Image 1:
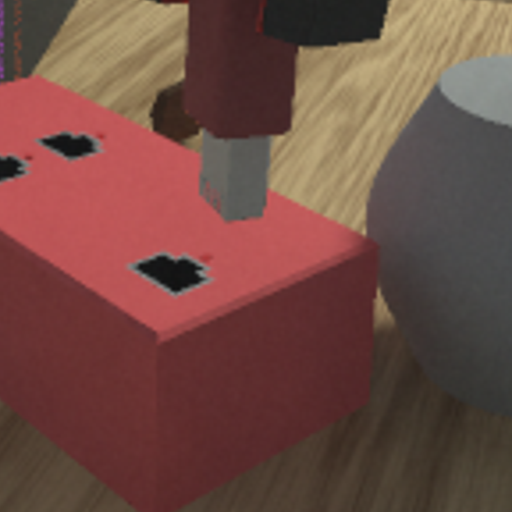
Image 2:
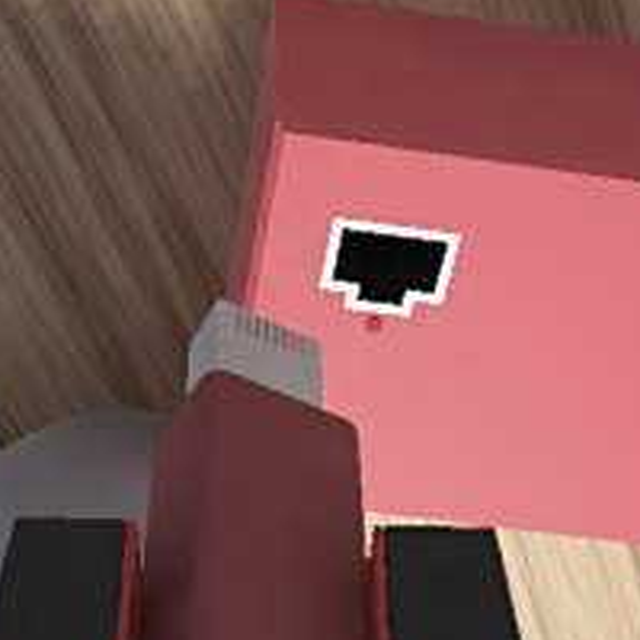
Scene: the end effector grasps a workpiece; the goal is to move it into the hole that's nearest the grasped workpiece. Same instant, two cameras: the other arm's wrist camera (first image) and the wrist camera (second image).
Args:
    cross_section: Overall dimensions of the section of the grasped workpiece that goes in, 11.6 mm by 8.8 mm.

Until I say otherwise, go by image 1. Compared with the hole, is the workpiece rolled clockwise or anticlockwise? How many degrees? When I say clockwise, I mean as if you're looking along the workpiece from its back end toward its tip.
19.0° clockwise
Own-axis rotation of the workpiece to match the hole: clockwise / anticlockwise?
Anticlockwise
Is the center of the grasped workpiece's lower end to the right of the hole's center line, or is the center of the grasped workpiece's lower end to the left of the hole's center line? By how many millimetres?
10 mm right
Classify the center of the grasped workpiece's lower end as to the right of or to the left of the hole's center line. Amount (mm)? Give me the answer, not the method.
10 mm right
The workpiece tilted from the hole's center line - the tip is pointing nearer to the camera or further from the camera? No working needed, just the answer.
Nearer
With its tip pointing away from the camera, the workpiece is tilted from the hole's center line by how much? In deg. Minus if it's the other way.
-2.6
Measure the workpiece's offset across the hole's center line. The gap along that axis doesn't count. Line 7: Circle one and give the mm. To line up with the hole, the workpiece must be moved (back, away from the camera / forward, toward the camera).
Back, away from the camera, 11 mm
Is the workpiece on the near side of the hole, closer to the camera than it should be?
Yes
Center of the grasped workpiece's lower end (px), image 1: (229, 206)
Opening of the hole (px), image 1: (169, 273)
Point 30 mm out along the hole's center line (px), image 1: (173, 115)
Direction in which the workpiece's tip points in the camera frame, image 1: [-0.08, 0.97, 0.22]
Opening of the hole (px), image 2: (389, 261)
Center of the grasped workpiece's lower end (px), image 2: (255, 341)
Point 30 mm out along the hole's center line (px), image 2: (408, 428)
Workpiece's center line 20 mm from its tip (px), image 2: (254, 478)
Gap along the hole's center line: 19 mm
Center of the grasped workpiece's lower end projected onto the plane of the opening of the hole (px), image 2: (257, 244)
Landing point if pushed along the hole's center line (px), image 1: (226, 307)
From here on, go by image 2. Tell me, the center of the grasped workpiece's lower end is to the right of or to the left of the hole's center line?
Left
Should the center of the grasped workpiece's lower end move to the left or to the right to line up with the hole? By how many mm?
15 mm right
